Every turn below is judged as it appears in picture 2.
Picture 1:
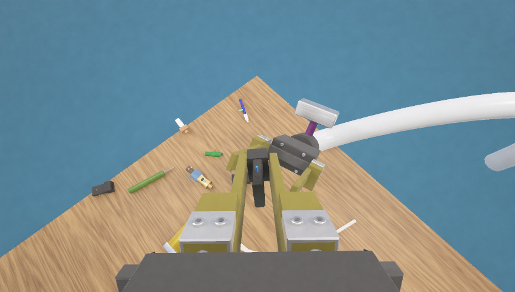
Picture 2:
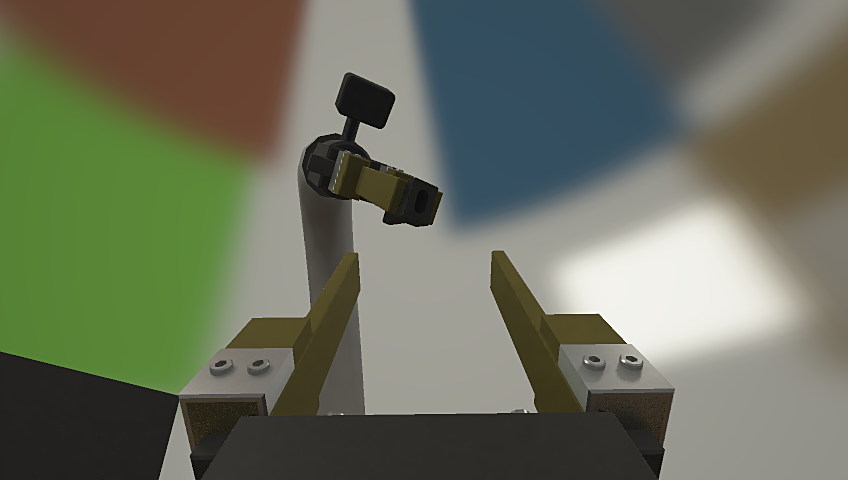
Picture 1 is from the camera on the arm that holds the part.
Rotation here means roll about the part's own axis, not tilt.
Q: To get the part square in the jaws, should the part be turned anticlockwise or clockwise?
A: anticlockwise
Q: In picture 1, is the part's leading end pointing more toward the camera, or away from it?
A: away
